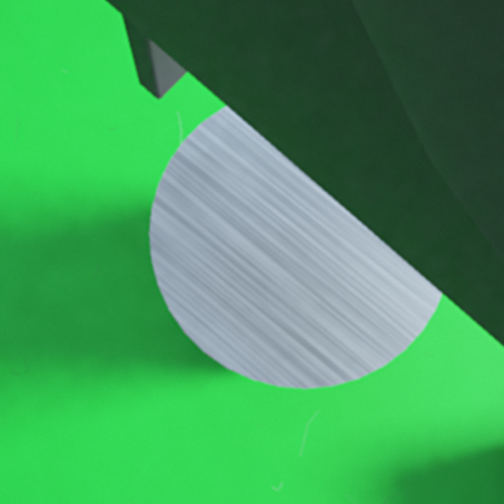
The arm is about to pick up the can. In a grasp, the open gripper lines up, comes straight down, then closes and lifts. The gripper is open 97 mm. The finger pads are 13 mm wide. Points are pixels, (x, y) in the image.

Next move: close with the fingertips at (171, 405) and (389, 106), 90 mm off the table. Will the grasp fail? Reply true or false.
false
